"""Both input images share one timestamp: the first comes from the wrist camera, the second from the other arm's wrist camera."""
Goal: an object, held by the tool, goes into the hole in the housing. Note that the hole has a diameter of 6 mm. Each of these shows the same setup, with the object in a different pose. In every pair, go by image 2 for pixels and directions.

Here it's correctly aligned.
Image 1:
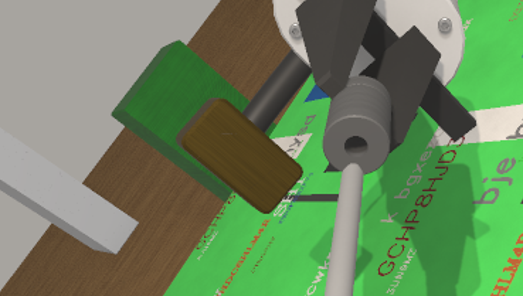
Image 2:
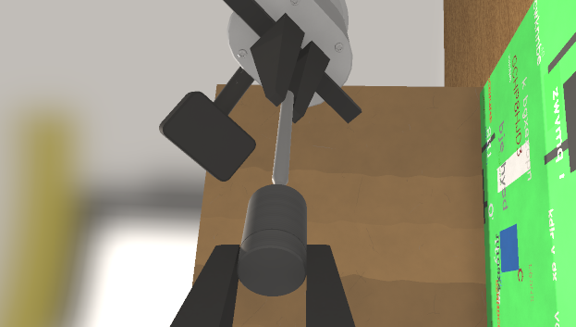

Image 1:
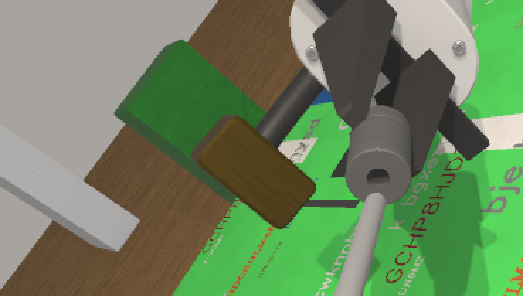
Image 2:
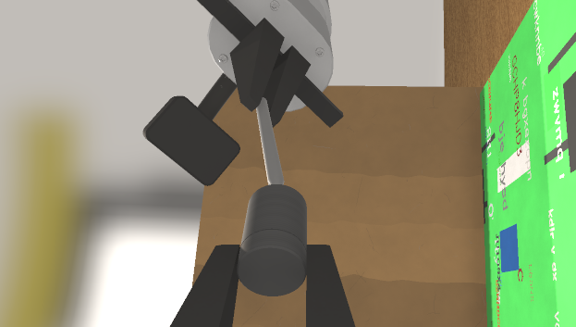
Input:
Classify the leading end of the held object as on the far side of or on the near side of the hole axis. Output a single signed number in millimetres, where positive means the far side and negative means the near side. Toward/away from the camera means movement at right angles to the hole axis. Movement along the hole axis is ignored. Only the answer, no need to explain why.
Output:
0.9
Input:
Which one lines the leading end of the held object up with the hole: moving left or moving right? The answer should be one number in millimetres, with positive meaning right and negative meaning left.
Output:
0.7
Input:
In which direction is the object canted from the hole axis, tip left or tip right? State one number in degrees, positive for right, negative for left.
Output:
9
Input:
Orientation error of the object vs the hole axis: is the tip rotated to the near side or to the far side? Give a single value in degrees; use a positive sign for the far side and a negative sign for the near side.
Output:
-3
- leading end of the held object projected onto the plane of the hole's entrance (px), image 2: (274, 209)

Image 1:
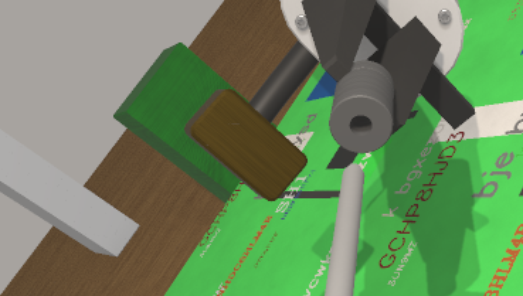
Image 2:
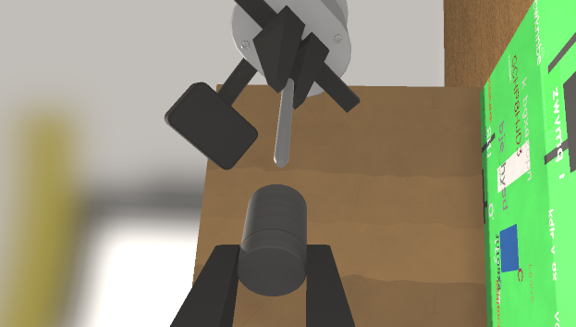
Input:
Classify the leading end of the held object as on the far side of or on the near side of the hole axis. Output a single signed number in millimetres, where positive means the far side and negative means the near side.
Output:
-0.3
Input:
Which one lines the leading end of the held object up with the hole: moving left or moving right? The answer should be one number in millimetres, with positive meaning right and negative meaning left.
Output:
0.3
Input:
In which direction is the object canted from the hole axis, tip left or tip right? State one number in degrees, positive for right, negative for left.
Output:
0
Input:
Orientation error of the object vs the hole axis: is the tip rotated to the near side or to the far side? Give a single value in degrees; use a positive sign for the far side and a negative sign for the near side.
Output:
0
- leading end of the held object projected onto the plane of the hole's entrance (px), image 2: (276, 206)
